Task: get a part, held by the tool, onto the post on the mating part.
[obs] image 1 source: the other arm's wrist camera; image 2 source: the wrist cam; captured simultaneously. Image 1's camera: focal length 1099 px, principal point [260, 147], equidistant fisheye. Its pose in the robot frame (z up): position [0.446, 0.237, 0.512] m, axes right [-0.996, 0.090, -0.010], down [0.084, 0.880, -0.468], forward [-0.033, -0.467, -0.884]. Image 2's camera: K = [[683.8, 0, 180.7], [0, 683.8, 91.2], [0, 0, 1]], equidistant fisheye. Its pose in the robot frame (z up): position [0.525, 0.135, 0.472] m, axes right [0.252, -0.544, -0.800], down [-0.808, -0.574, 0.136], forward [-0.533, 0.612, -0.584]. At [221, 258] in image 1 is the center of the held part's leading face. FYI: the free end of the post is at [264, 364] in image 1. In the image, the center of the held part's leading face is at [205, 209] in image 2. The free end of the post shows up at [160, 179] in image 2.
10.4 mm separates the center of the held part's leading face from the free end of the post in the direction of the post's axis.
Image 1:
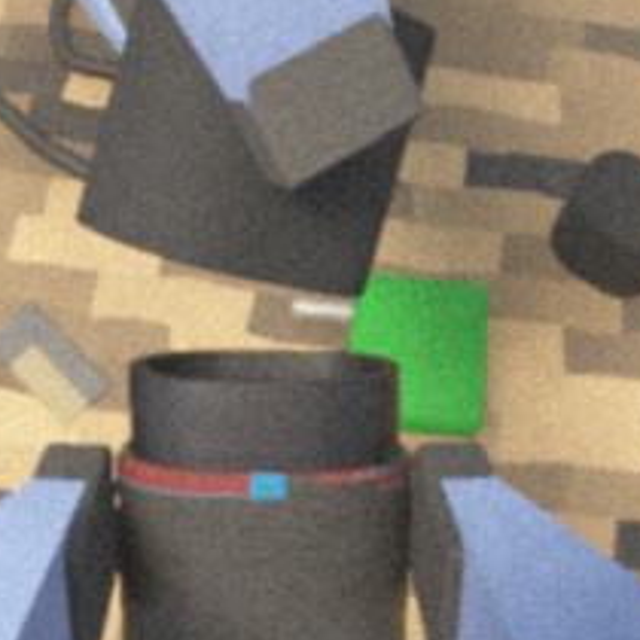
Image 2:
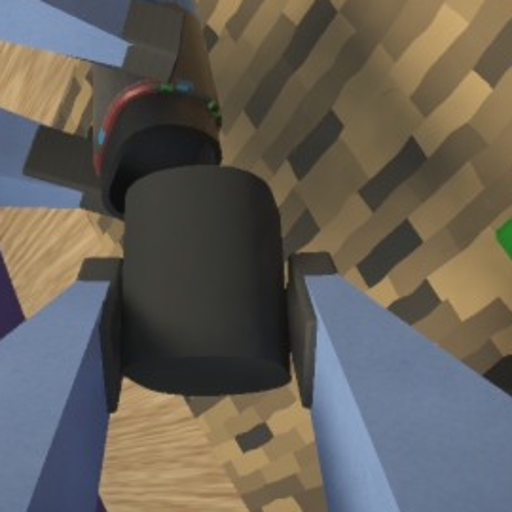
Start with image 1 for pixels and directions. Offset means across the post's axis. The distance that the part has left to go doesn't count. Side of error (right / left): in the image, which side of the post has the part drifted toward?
Left
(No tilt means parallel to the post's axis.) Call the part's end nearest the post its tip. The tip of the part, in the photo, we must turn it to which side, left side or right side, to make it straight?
right
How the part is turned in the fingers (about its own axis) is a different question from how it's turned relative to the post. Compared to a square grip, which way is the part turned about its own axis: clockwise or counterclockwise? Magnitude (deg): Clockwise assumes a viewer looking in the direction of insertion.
13° counterclockwise
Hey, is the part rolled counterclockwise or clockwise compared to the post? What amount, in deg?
36° counterclockwise
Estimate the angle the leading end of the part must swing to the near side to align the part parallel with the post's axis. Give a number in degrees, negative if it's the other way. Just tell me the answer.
+1
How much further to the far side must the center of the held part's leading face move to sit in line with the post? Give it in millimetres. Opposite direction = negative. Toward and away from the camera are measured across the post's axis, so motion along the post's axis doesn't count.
-6.0
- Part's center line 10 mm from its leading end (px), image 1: [246, 169]
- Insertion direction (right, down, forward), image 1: [0.00, 1.00, -0.02]
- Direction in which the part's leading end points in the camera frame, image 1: [-0.27, 0.96, 0.00]
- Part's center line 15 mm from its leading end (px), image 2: [207, 291]
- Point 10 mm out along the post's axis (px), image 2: [165, 220]
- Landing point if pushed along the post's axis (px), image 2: [198, 166]
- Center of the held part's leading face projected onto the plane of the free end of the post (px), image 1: [221, 354]
